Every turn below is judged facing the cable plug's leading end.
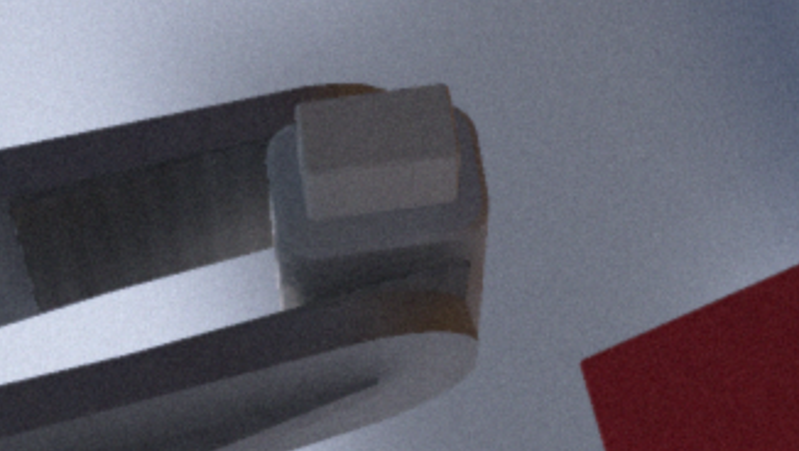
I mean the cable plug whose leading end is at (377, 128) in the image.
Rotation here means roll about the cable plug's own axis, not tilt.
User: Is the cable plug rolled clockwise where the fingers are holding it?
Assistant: yes
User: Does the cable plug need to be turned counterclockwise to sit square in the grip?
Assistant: yes
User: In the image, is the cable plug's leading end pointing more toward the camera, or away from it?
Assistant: toward
